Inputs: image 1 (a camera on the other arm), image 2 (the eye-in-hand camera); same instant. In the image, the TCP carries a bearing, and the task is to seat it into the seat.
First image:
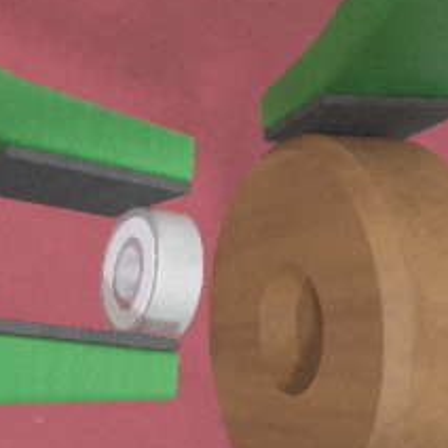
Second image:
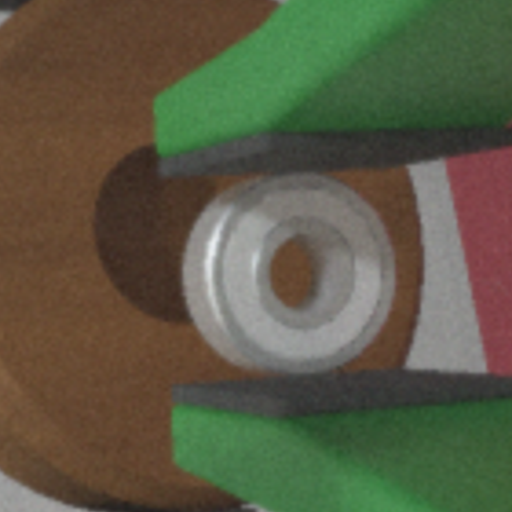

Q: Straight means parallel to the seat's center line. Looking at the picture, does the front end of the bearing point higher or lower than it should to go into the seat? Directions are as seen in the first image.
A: lower
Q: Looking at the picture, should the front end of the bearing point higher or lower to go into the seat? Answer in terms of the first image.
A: higher
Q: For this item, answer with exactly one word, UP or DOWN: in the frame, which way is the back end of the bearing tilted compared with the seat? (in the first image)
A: UP
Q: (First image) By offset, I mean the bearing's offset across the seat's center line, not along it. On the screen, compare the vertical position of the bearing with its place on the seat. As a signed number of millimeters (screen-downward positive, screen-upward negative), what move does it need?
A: +7 mm
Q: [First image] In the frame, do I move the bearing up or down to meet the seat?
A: down
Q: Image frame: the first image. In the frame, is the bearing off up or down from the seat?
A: up
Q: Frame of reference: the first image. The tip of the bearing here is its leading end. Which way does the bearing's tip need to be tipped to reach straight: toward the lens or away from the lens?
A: Toward the lens, by 6.6°.
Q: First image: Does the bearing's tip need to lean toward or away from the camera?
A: It needs to lean toward the camera.
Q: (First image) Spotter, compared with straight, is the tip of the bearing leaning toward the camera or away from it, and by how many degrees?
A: Away from the camera, 6.6°
